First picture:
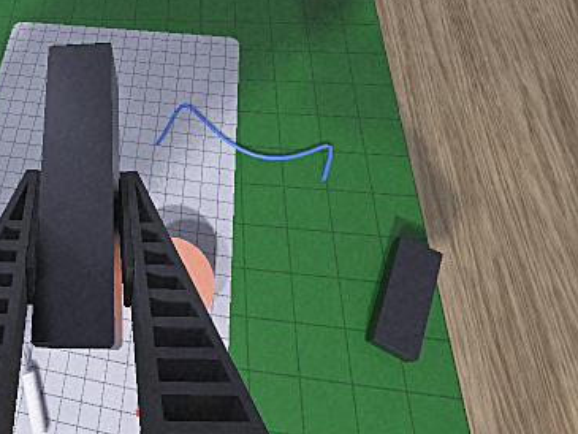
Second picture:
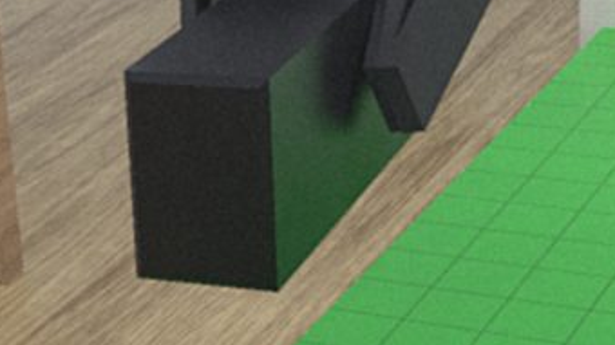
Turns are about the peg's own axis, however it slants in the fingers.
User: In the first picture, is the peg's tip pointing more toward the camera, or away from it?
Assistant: away

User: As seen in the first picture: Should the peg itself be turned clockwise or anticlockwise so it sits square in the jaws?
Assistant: clockwise

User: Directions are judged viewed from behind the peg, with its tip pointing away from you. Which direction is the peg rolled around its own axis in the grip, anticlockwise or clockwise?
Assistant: anticlockwise

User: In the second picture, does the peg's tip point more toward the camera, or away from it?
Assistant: toward
